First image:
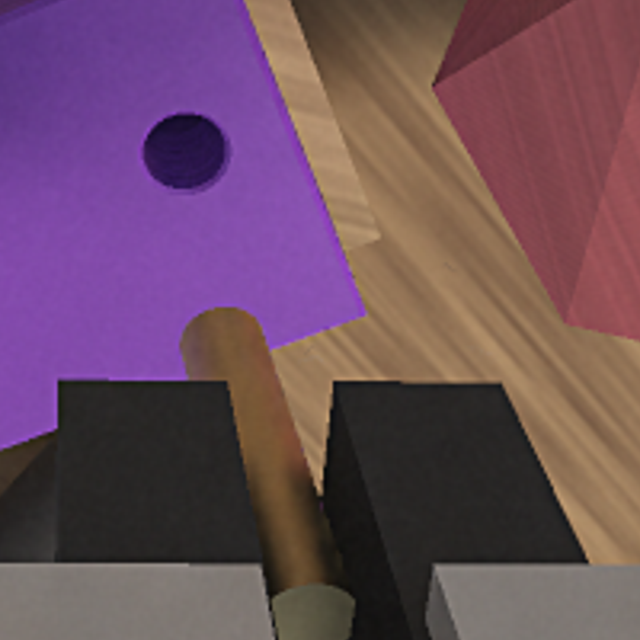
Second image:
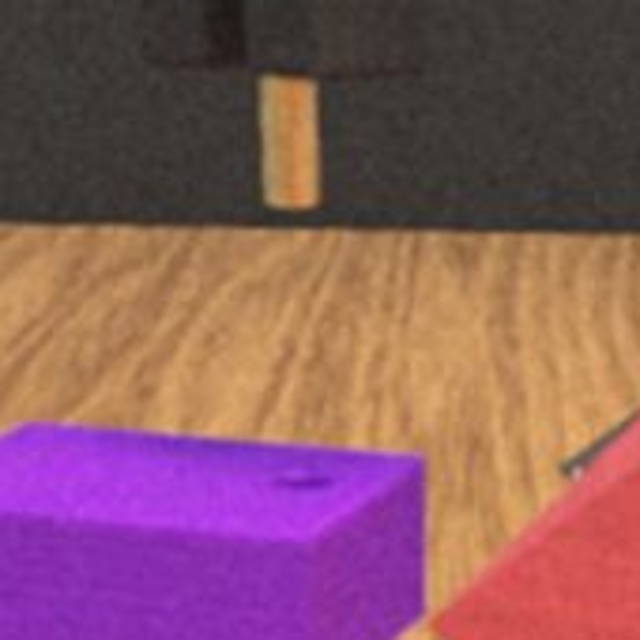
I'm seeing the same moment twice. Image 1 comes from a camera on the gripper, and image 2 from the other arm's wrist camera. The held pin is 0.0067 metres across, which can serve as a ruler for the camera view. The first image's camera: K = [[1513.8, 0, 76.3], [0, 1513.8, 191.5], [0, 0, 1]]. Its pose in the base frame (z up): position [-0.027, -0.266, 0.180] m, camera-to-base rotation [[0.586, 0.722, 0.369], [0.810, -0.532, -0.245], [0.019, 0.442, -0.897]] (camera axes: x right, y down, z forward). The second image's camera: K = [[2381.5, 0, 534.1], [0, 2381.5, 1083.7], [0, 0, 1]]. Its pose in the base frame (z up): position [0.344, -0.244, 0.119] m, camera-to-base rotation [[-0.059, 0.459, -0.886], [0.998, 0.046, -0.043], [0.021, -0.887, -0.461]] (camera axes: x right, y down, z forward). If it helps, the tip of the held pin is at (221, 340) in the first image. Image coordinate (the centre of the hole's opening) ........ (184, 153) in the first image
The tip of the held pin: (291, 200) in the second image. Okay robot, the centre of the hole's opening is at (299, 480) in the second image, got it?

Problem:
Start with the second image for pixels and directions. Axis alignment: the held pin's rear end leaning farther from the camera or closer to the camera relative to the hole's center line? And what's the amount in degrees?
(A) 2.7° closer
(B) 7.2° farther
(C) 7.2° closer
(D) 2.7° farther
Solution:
C
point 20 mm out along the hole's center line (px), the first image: (203, 249)
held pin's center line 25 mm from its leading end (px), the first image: (291, 574)
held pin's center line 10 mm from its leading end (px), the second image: (289, 116)
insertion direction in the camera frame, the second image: [-0.02, 0.89, 0.46]
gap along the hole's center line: 34.8 mm
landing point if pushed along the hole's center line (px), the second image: (298, 481)
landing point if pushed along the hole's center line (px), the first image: (184, 154)
